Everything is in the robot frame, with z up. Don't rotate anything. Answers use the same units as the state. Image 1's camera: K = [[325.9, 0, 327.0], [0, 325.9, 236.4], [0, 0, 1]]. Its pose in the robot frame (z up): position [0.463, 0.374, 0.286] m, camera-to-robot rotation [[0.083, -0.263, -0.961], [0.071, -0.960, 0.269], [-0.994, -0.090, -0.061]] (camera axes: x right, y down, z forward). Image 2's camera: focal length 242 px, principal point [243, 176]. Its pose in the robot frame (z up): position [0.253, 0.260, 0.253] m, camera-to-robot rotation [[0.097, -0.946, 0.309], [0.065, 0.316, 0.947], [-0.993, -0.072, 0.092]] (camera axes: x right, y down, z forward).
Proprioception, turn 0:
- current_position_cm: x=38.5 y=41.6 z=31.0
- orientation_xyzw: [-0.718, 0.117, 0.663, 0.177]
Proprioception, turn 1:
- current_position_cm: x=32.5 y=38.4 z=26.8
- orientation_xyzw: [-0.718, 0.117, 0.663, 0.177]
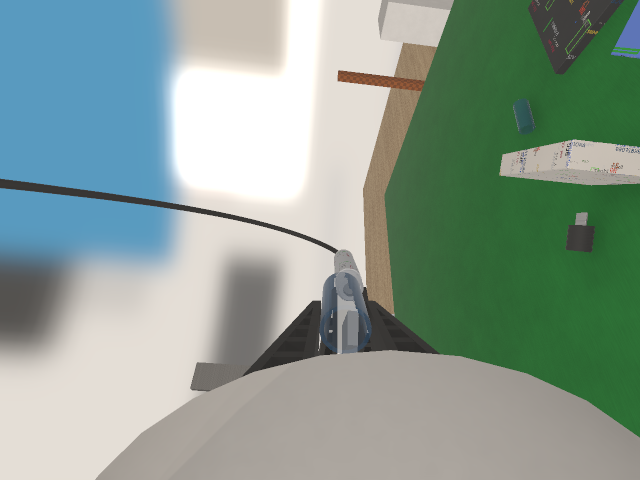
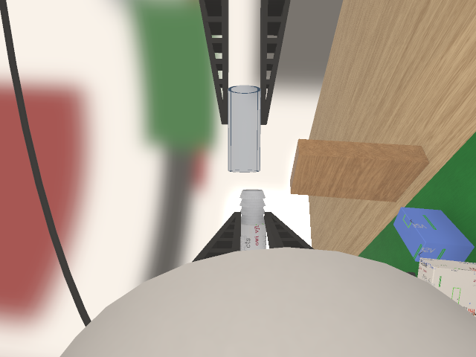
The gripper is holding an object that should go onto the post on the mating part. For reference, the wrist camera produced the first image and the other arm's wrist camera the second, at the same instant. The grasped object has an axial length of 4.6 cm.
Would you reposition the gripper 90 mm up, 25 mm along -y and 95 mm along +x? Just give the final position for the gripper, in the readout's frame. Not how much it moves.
x=42.0 y=35.9 z=35.8
